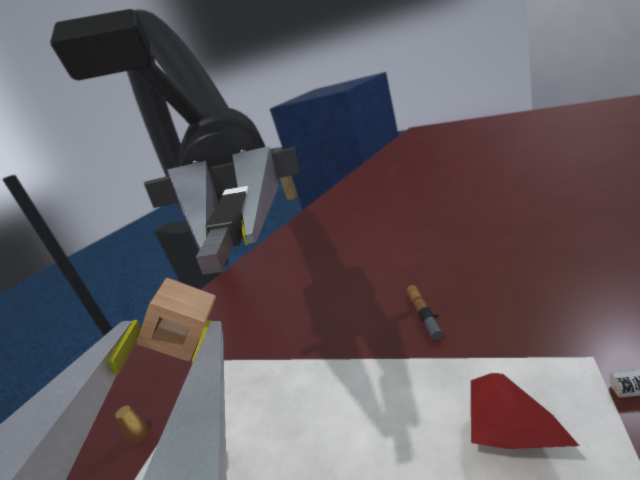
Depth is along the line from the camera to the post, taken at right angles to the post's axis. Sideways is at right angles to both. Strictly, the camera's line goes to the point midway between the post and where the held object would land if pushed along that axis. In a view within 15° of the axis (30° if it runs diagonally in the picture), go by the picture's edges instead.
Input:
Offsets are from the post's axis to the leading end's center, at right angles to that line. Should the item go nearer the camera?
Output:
Yes

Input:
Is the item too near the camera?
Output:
No

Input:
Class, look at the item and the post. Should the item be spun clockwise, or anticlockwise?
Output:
anticlockwise

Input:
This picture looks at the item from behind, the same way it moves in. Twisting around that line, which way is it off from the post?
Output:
Clockwise.

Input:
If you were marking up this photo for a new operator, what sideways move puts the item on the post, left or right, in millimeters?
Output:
Right, 2 mm

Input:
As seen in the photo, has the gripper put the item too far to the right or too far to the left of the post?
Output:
It has put it too far to the left.

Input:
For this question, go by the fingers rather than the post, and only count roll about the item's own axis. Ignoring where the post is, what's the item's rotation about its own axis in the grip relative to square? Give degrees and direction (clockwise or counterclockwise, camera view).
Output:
25° clockwise

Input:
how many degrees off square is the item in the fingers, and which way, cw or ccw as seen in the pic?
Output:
25° cw

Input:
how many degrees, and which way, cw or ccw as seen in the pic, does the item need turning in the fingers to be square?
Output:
25° ccw
